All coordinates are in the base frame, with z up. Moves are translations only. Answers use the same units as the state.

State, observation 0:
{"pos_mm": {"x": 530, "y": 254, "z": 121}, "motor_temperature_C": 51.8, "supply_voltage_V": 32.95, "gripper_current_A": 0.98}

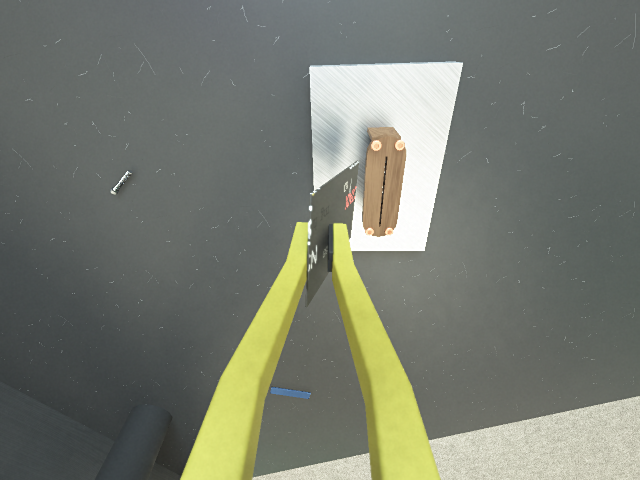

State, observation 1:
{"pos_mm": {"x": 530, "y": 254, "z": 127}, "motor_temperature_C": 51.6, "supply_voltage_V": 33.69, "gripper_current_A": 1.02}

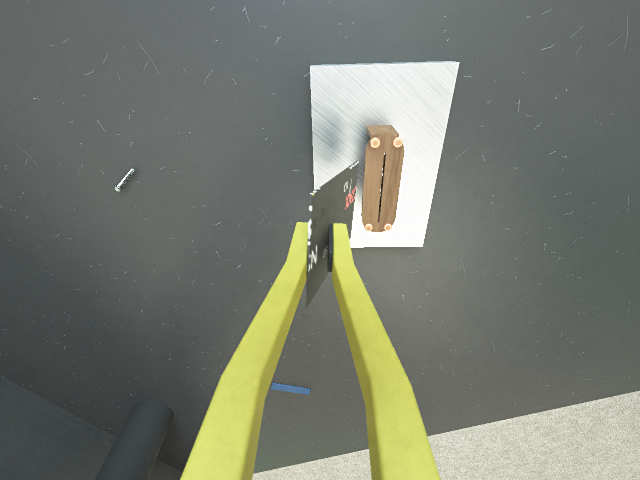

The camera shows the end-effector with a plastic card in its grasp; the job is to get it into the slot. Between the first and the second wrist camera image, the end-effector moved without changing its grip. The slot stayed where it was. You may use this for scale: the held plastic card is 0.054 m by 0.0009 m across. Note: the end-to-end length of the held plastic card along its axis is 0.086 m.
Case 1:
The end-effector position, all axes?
{"x": 530, "y": 254, "z": 127}
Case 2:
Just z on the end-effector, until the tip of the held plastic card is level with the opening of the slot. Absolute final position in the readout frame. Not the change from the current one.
{"x": 530, "y": 254, "z": 105}
